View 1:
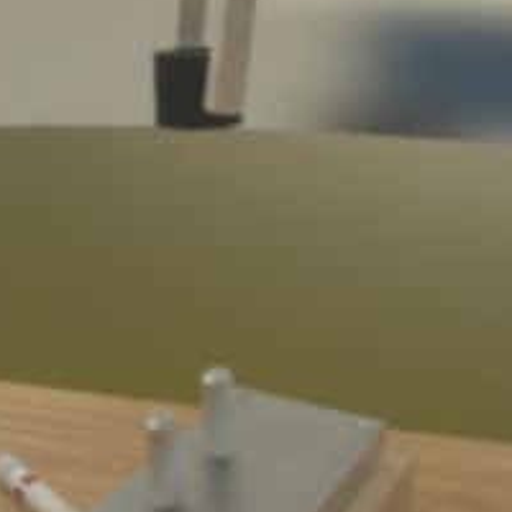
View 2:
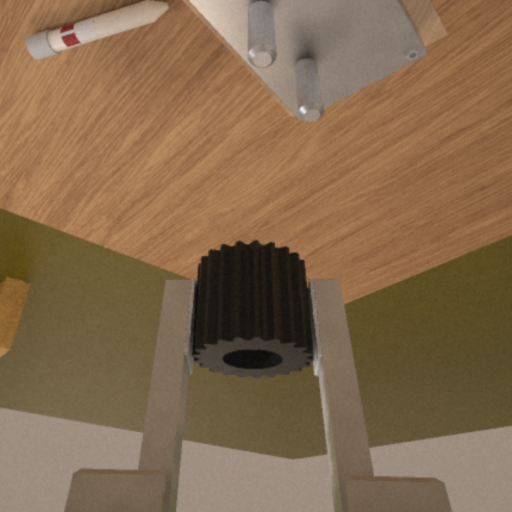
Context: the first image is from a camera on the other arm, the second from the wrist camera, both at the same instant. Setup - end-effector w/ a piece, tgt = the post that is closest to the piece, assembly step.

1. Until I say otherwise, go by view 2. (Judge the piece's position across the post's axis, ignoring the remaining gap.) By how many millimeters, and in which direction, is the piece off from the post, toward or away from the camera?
1.7 mm away from the camera
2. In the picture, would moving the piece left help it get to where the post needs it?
No
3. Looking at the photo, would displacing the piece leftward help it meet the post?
No
